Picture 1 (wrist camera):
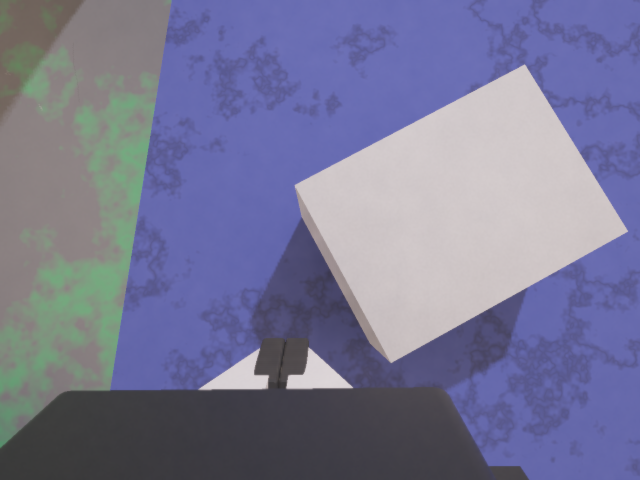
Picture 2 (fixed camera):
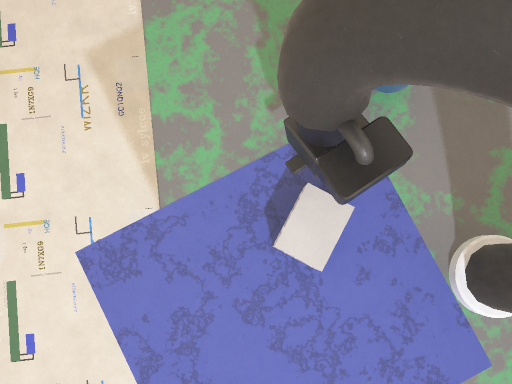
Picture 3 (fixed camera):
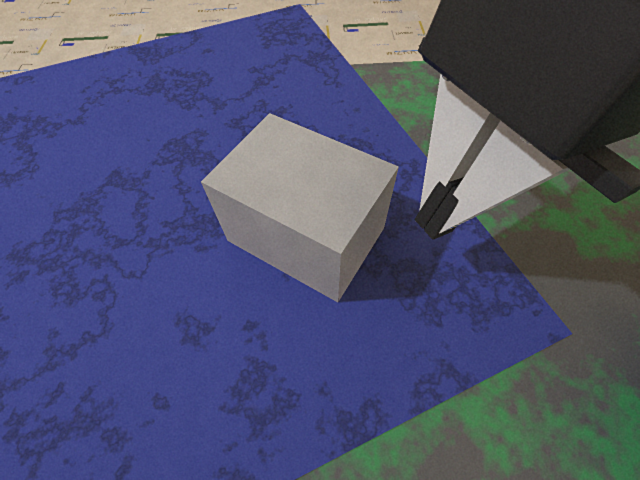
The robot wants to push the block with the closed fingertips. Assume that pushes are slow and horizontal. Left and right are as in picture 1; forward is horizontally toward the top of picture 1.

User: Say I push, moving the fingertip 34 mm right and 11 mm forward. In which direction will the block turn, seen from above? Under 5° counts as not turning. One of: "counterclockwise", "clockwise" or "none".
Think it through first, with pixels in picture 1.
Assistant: The push goes from (286, 360) to (400, 323).
In picture 1, it goes mostly right.
The center of mass is at (437, 222). Projected to the push's height, it's at (446, 216).
The push's line passes below the center of mass.
Pushing right, below the center of mass, turns it counterclockwise.
Answer: counterclockwise

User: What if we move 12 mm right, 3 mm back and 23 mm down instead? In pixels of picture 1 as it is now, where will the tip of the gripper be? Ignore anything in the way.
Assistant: (324, 361)

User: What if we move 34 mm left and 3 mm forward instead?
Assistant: (171, 350)

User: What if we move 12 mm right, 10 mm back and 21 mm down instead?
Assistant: (327, 383)

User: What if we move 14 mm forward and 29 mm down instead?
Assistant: (291, 310)
